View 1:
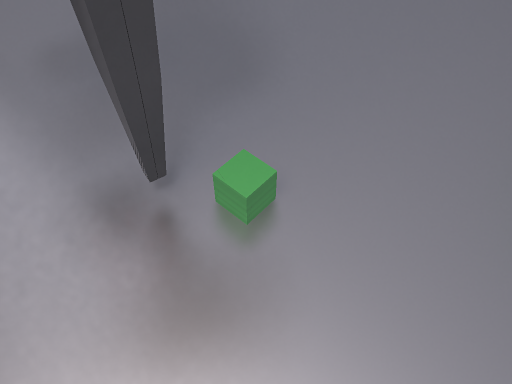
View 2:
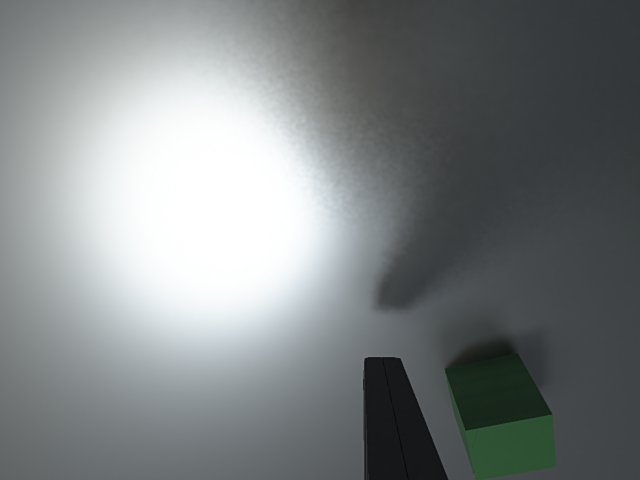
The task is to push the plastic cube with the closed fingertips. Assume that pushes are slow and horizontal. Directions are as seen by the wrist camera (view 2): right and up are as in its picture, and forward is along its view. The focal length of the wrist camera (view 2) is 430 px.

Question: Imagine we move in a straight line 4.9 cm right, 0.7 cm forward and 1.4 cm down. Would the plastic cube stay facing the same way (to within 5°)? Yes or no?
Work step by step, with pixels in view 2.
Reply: The push goes from (380, 364) to (568, 409).
In view 2, it goes mostly right.
The center of mass is at (497, 415). Projected to the push's height, it's at (504, 431).
The push's line passes above the center of mass.
Pushing right, above the center of mass, turns it clockwise.
Answer: No

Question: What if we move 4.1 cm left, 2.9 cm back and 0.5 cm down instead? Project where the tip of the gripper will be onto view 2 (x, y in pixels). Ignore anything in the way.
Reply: (163, 443)

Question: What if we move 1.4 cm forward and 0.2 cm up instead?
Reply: (373, 342)
